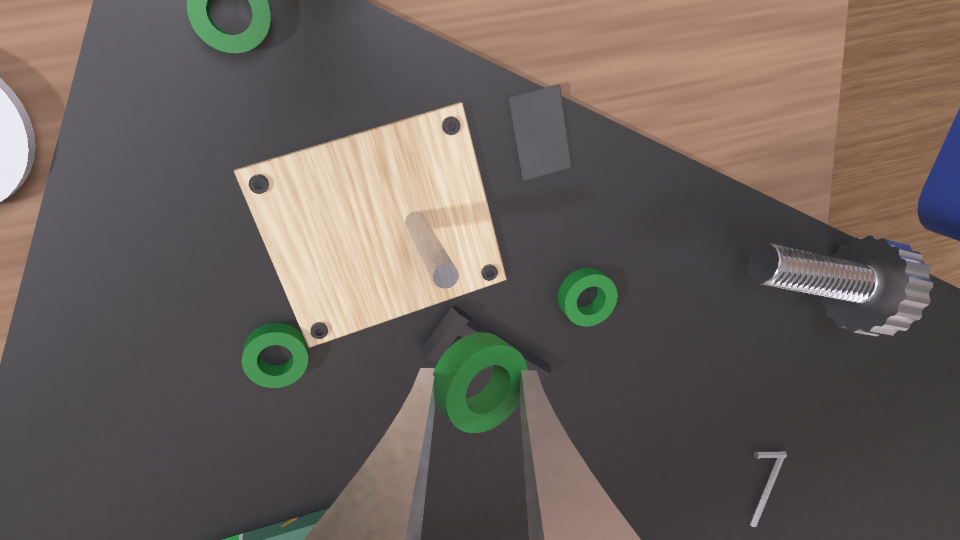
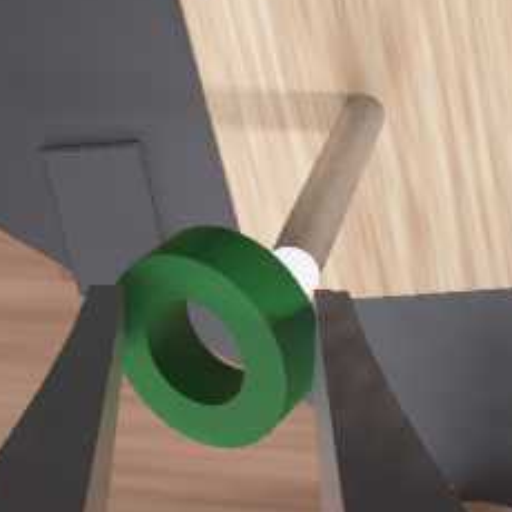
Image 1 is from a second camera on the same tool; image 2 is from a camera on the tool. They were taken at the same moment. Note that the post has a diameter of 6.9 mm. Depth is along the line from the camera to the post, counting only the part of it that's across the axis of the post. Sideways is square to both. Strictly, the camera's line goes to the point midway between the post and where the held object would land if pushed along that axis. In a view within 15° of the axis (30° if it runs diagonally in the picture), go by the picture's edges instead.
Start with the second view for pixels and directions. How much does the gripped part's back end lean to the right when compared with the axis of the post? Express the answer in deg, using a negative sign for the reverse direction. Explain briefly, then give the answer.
Leading end at (233, 319)
10 mm back along its center line: (176, 367)
If it were straight, that would be at (205, 375)
The difference has a component of 29.8 px to the left
At about 10.57 px/mm, that's 29.8 / 10.57 = 2.8 mm
Its back end leans asin(2.8 / 10) = 16° that way, so its leading end points to the right
=> -16
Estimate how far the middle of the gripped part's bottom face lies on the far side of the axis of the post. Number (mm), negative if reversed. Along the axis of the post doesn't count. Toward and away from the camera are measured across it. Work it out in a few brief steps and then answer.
The second view: leading end at (233, 319), post at (291, 271)
The first view: leading end at (471, 375), post at (445, 276)
Let g be the gap along the axis, d the offset away from the second view's camera, and s the offset to the right in the second view
s ≈ -3.5 mm
In the second view it looks 6.7 mm out along the axis: 0.55 g + 0.84 d + 0.02 s = 6.7
In the first view it looks 22.0 mm out along the axis: 0.43 g - 0.62 d - 0.66 s = 22.0
Solving: g = 29.5 mm, d = -11.3 mm
=> -11.3
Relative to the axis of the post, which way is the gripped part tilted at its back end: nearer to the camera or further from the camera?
further
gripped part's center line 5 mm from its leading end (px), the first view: (483, 385)
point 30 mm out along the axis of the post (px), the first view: (474, 328)
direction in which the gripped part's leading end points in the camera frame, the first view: [-0.54, -0.31, 0.78]
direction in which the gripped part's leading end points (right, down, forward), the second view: [0.55, -0.33, 0.77]
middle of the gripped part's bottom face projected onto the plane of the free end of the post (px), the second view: (299, 187)
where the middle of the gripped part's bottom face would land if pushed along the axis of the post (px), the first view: (444, 317)
